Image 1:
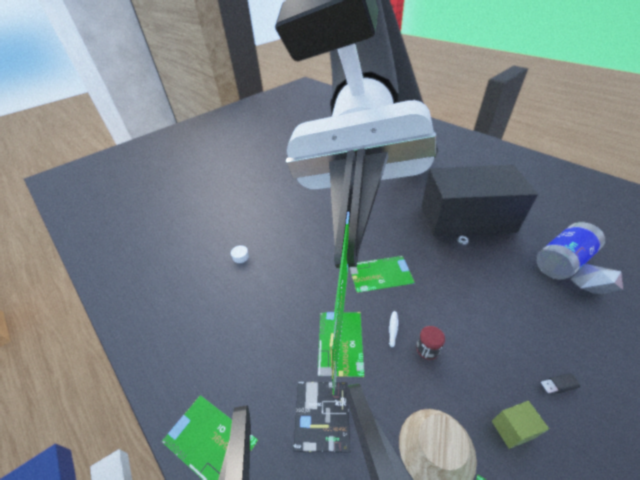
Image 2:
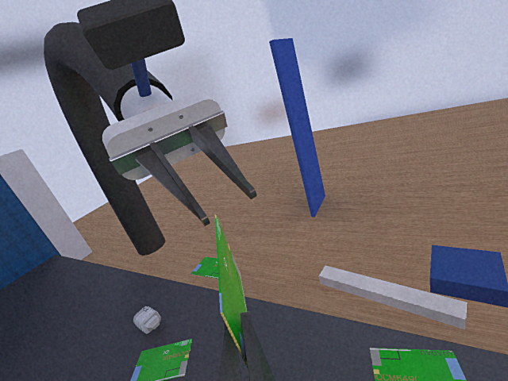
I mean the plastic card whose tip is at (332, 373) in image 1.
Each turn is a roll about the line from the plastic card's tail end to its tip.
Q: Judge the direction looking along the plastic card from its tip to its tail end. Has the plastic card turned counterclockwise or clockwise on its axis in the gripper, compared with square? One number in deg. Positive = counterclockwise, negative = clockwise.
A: -13
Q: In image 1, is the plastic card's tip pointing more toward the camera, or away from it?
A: Toward
